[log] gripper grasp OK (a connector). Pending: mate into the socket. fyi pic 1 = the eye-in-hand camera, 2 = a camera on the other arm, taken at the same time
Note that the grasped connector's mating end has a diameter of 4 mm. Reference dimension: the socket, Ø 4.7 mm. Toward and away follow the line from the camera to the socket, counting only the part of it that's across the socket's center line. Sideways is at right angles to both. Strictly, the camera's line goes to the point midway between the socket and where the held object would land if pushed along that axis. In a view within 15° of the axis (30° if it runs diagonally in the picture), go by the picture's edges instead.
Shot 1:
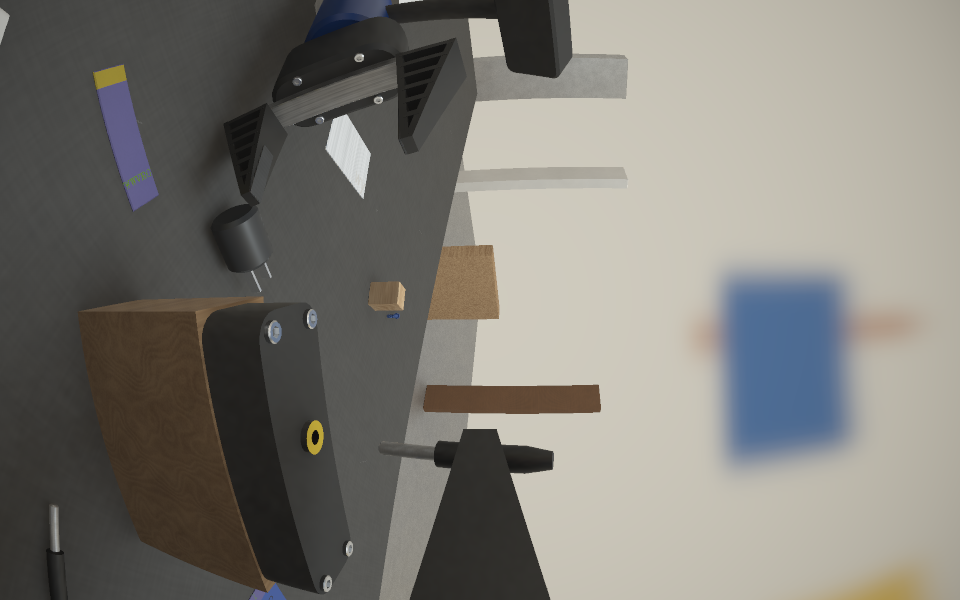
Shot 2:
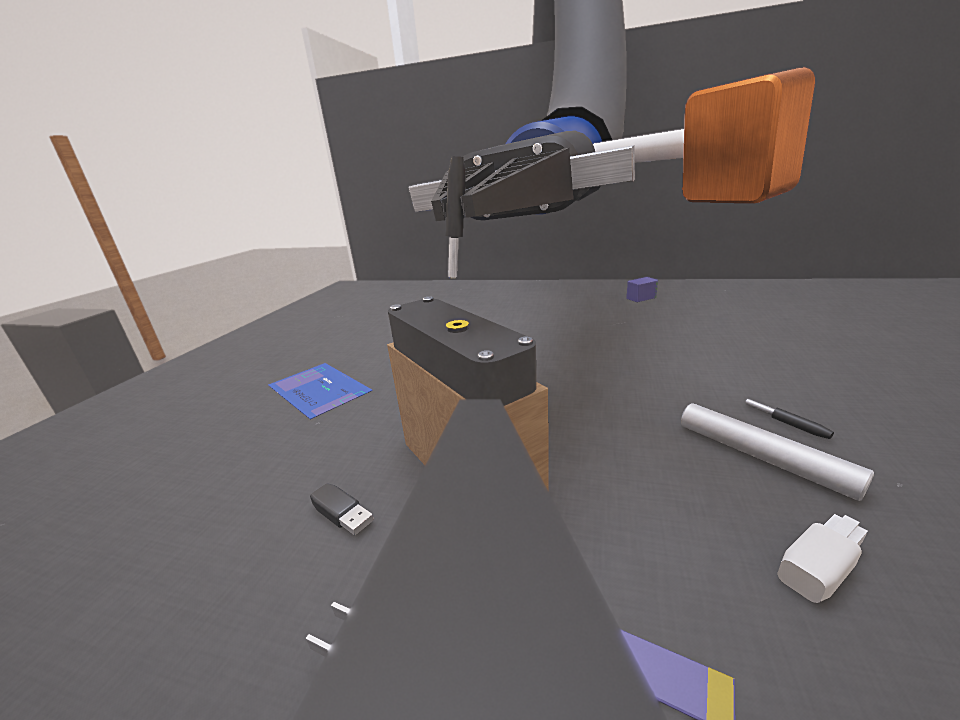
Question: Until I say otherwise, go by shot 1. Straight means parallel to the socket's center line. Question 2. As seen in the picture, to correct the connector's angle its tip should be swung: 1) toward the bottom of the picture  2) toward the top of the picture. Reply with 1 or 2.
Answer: 1
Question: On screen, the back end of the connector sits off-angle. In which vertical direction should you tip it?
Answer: Up
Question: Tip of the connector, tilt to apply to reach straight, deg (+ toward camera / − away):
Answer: 8°
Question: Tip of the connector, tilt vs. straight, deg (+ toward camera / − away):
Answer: -8°
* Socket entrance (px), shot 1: (315, 437)
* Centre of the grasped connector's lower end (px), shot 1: (380, 447)
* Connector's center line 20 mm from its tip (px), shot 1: (445, 454)
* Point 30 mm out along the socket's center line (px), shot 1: (408, 446)
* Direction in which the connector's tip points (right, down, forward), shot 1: [-0.96, 0.04, 0.27]
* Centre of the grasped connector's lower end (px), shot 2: (452, 277)
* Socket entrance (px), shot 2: (457, 324)
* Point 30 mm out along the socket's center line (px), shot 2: (450, 259)
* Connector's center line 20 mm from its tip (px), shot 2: (454, 231)
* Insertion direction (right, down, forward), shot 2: [0.07, 0.90, 0.43]
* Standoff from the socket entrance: 22 mm
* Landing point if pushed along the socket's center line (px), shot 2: (457, 323)
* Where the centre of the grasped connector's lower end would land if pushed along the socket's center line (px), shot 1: (314, 440)
